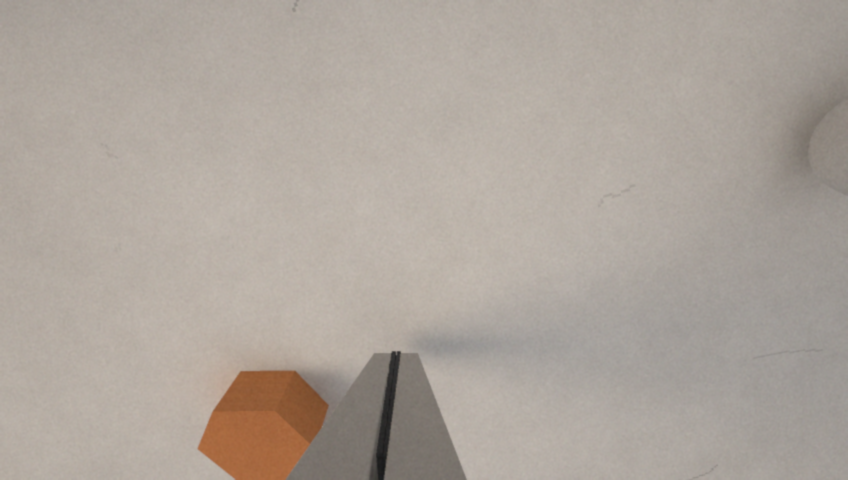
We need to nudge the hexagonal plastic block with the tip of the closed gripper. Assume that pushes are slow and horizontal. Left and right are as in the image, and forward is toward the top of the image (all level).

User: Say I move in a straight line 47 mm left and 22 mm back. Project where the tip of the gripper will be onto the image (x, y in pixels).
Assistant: (257, 414)

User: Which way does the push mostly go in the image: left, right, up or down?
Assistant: left

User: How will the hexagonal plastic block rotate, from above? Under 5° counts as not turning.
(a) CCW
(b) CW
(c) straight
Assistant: a
